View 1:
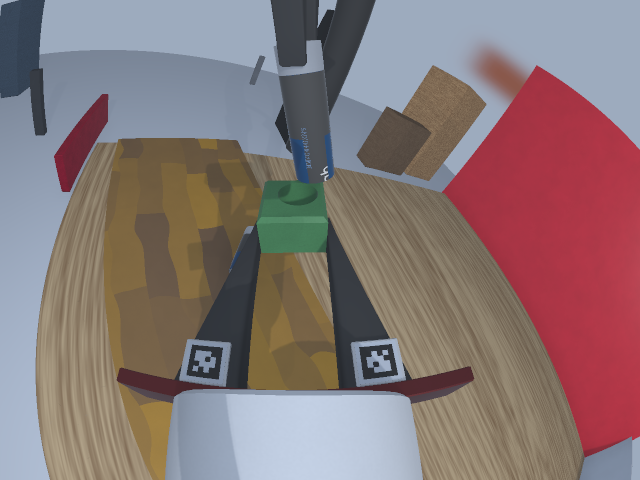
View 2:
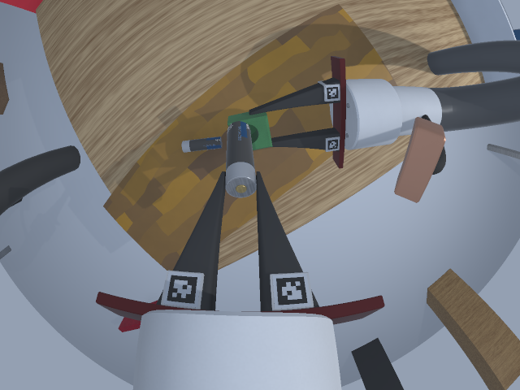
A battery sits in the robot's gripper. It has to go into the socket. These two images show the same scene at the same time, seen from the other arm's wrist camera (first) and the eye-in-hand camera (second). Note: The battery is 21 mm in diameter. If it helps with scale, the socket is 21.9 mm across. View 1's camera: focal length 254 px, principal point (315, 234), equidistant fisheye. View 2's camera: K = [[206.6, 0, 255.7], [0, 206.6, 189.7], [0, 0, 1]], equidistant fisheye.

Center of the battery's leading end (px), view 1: (315, 174)
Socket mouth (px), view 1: (297, 193)
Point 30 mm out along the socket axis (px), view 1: (297, 142)
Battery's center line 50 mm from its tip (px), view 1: (302, 83)
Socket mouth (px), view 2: (247, 134)
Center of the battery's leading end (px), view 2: (238, 130)
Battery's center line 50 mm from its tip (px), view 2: (240, 167)
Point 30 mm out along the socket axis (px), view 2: (248, 149)
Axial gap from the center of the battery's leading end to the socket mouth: 9 mm
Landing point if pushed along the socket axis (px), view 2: (238, 127)
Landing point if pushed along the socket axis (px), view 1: (314, 187)
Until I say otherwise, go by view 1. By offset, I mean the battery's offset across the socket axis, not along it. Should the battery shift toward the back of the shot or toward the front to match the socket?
Toward the front
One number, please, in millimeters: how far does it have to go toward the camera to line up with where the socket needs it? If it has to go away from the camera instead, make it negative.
+6 mm
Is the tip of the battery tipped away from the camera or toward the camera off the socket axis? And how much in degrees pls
Toward, 1°
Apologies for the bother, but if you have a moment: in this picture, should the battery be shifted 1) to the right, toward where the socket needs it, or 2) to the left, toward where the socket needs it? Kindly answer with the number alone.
2
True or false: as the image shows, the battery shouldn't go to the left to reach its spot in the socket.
False
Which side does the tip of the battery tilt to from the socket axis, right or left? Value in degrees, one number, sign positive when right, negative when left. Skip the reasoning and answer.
8
